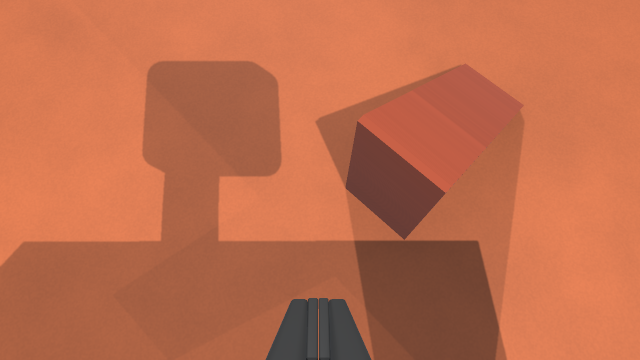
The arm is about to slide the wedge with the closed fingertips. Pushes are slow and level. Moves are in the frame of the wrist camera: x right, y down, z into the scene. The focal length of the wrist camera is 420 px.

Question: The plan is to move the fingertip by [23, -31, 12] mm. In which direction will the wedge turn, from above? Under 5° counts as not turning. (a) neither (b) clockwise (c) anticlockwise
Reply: a
